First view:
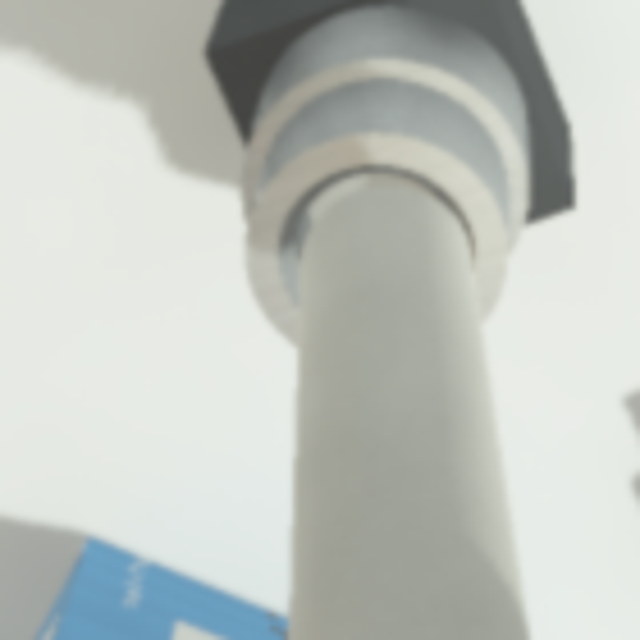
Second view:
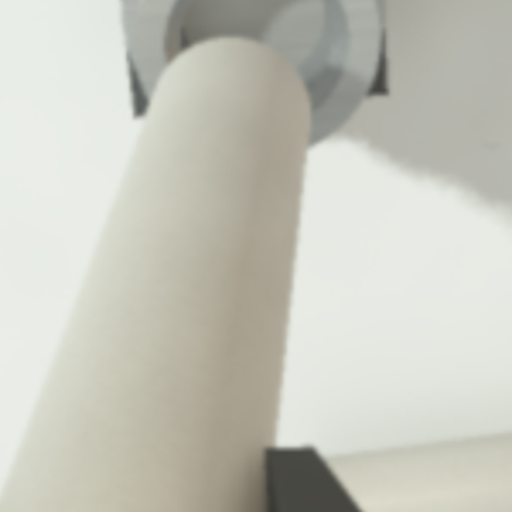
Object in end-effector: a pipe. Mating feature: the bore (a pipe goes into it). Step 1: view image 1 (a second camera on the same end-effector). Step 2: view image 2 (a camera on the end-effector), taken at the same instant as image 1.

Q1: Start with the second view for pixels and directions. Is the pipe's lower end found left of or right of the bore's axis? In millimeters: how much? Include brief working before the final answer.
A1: Tip at [230, 114], bore at [256, 43]
Gap along the axis ≈ 12.5 mm
Pushed straight in, it lands at [229, 82]
Its miss has a component of 25.9 px left
Scale that way ≈ 9.56 px/mm
Offset = 25.9 / 9.56 = 2.7 mm
Final answer: 2.7 mm left
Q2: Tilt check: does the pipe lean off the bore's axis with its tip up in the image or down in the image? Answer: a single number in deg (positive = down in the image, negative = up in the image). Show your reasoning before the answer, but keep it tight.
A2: Tip at [230, 114]
50 mm back along its center line: [180, 325]
If it were straight, that would be at [239, 304]
The difference has a component of 23.3 px down in the image
At about 12.73 px/mm, that's 23.3 / 12.73 = 1.8 mm
Its tail end leans asin(1.8 / 50) = 2° that way, so its tip points up in the image
Final answer: -2
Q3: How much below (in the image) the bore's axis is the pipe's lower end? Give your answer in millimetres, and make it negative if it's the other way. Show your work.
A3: Tip at [230, 114], bore at [256, 43]
Gap along the axis ≈ 12.5 mm
Pushed straight in, it lands at [229, 82]
Its miss has a component of 39.5 px down in the image
Scale that way ≈ 9.34 px/mm
Offset = 39.5 / 9.34 = 4.2 mm
Final answer: 4.2
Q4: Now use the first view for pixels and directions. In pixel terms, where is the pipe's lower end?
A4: [386, 265]
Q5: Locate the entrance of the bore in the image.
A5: [377, 255]
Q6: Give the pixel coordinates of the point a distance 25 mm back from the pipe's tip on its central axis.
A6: [393, 379]
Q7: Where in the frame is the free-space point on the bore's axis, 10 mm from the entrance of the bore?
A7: [371, 300]
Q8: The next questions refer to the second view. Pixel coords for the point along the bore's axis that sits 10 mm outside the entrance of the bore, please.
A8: [259, 67]
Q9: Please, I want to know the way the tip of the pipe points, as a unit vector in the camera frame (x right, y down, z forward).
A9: [0.14, -0.41, 0.90]
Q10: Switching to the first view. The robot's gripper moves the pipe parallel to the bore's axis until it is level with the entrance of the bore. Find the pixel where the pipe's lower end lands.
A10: [392, 210]
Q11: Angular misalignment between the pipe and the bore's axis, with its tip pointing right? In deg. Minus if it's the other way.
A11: -4
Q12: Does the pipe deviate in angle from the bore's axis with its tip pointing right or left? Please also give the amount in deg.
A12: 4 degrees left
